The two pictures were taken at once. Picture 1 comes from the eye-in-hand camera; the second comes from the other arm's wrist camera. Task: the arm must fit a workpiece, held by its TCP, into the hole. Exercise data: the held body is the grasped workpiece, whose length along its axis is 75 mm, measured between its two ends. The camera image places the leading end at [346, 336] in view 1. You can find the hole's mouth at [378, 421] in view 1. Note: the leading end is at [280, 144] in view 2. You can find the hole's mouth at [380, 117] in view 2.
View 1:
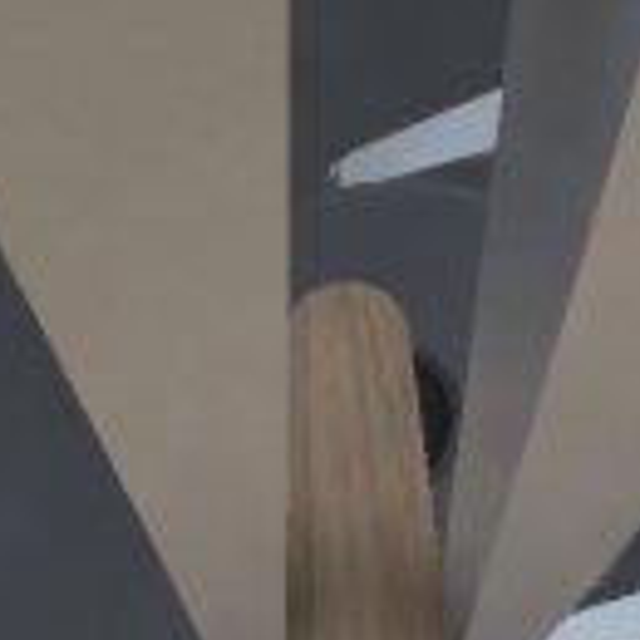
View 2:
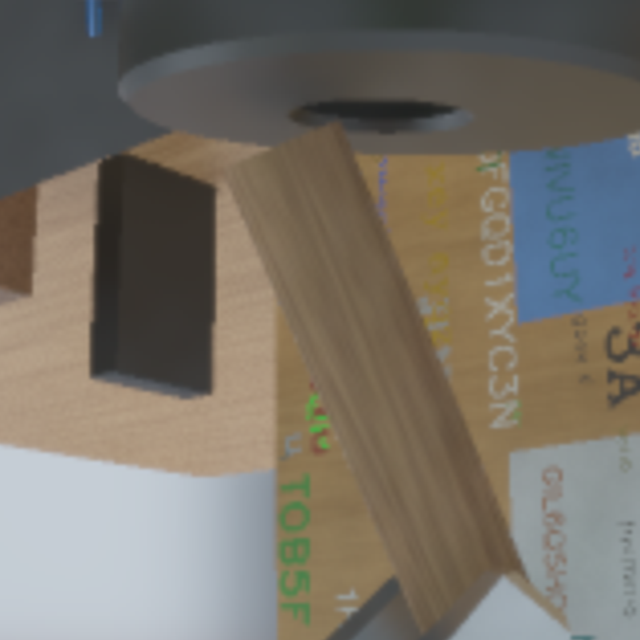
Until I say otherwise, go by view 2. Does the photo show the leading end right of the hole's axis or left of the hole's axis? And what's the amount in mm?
Left, 10 mm
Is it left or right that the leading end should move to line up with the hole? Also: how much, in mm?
Right, 10 mm
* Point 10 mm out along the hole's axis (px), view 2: [379, 212]
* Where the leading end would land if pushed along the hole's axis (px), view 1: [345, 336]
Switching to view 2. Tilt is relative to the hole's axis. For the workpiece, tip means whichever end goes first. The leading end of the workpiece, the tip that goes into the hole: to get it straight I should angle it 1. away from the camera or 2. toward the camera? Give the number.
1
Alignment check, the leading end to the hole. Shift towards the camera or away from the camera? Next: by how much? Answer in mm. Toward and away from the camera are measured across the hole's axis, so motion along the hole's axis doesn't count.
0 mm
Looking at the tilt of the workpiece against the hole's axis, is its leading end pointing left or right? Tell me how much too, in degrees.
Left, 24 deg
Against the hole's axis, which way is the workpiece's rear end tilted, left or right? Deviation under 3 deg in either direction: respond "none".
Right
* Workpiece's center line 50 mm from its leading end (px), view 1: [363, 591]
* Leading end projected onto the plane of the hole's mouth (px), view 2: [281, 116]
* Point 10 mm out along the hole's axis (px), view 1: [384, 426]
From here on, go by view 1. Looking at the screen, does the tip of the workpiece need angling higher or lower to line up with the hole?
Lower
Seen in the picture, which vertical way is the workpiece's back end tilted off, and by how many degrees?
Down, 26°
